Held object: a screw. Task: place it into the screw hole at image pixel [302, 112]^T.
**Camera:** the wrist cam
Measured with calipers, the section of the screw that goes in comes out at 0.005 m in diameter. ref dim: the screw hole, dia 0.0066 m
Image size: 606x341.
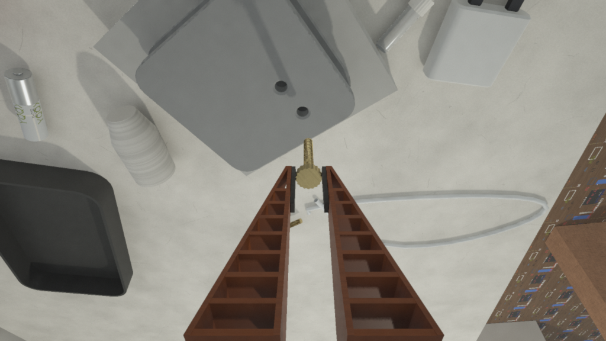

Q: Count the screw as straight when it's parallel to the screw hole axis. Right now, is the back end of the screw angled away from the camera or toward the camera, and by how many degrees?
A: Toward the camera, 8 degrees
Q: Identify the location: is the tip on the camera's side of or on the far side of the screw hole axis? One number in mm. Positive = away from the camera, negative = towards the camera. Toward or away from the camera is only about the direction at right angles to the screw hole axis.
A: 9
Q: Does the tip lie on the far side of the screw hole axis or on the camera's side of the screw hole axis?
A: Far side
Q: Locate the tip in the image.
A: [308, 141]
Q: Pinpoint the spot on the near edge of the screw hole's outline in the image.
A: [302, 107]
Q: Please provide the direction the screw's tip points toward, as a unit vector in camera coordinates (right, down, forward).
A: [0.00, -0.59, 0.80]
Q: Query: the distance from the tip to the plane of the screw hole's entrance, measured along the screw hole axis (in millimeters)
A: 14
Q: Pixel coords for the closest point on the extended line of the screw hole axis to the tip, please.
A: [302, 128]
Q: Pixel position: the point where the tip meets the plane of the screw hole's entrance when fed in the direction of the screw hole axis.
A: [307, 126]
